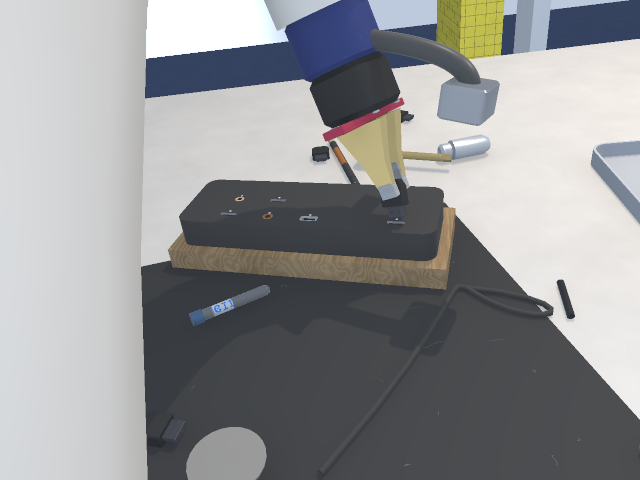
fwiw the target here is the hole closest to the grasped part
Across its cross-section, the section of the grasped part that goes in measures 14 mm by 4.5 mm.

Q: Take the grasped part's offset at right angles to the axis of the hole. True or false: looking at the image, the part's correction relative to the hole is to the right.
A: False

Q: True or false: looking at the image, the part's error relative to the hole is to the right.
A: True

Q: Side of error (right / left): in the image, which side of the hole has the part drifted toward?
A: Right

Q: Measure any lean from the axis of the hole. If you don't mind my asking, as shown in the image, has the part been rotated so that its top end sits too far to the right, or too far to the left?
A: Its top end sits 6° too far to the left.

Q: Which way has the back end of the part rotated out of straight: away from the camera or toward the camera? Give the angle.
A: Away from the camera, 26°

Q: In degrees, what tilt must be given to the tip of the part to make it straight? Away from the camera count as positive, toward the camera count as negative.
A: +26°

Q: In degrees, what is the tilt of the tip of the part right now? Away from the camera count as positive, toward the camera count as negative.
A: -26°
